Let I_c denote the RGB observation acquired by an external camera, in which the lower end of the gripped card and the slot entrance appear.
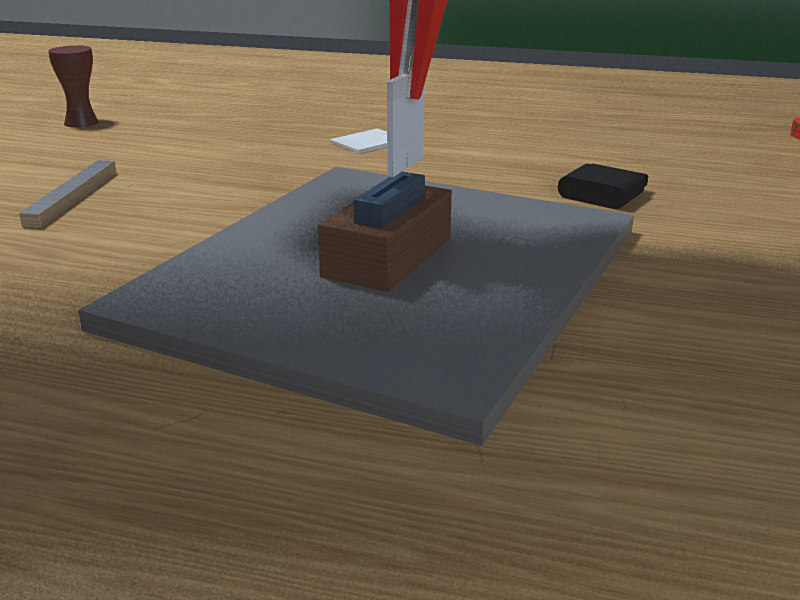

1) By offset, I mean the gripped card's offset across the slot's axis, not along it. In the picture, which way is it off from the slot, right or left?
right
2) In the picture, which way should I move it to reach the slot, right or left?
left
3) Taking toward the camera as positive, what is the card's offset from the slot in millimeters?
-10 mm
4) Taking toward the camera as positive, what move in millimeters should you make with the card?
10 mm
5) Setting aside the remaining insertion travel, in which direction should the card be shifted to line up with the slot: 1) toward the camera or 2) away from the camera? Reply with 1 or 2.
1
